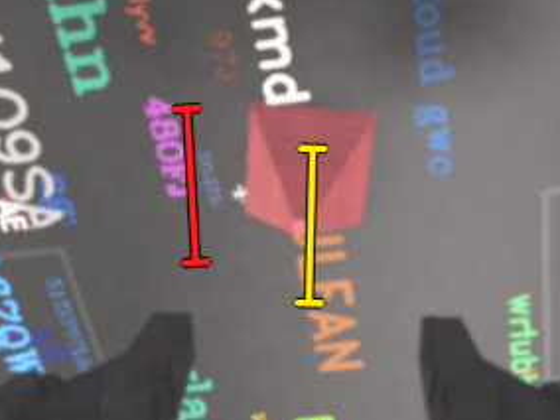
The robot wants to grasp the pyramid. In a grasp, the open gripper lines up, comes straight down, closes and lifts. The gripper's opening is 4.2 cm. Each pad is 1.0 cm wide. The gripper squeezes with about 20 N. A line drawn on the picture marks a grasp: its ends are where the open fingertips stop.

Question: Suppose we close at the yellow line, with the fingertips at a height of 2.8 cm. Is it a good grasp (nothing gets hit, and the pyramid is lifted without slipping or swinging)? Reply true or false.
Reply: true
